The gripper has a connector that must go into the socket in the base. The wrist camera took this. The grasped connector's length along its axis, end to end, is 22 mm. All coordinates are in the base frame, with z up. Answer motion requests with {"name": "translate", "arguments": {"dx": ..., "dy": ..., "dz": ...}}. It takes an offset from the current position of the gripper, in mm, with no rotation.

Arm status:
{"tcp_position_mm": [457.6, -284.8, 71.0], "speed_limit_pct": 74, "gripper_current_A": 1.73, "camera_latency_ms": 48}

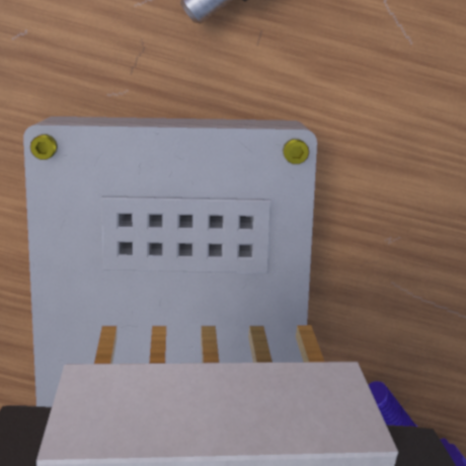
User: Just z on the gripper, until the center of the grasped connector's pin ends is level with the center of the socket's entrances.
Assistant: {"name": "translate", "arguments": {"dx": 0.0, "dy": 0.0, "dz": -42.3}}
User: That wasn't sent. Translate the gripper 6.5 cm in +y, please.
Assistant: {"name": "translate", "arguments": {"dx": 0.0, "dy": 65.0, "dz": 0.0}}
